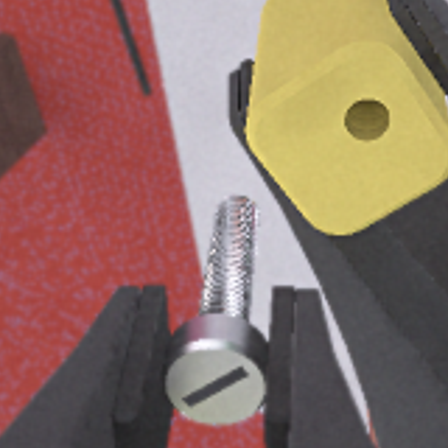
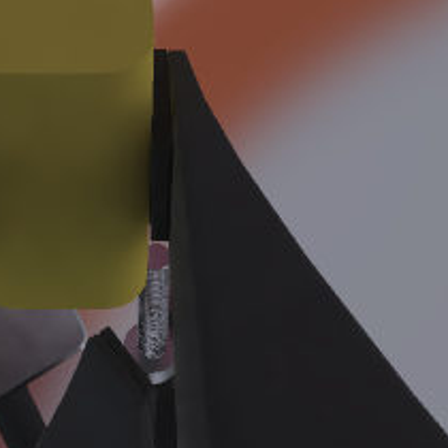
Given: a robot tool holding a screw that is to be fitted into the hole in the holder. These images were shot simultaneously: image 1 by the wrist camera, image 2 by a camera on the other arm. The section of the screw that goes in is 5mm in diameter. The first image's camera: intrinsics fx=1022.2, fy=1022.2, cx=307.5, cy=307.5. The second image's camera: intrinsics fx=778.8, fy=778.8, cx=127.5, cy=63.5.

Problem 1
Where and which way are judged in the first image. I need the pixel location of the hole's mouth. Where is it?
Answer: (367, 120)
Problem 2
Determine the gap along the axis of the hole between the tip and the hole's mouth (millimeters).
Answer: 11 mm
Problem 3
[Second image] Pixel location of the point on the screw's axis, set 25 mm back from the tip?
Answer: (151, 343)
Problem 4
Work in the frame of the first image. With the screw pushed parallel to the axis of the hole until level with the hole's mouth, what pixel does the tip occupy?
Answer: (243, 166)
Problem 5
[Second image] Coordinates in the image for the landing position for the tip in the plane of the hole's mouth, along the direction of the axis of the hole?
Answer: (157, 208)
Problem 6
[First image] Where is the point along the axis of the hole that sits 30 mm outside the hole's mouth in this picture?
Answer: (380, 260)
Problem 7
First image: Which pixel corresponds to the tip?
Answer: (237, 213)
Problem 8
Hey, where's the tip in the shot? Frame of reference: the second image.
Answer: (155, 256)
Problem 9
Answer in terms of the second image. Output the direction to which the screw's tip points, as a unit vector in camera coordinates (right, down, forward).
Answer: [0.00, -0.75, -0.67]
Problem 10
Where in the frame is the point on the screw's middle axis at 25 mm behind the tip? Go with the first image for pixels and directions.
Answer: (219, 352)
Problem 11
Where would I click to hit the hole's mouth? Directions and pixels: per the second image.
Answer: (42, 228)
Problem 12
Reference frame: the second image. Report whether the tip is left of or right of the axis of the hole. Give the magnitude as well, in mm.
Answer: right, 15 mm
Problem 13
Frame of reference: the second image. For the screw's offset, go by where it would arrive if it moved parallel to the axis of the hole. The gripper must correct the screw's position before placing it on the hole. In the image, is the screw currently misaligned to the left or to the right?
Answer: To the right
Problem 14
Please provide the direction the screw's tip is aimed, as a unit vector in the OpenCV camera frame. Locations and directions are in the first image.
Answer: [0.01, -0.58, 0.82]
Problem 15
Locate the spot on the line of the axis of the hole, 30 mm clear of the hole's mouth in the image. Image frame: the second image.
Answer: (56, 343)
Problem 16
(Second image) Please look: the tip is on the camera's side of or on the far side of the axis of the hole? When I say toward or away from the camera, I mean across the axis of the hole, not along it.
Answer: far side
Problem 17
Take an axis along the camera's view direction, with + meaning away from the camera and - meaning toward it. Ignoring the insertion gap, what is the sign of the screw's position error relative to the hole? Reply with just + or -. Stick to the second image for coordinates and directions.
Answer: +
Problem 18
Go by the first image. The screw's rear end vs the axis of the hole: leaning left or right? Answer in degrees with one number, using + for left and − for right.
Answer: 0
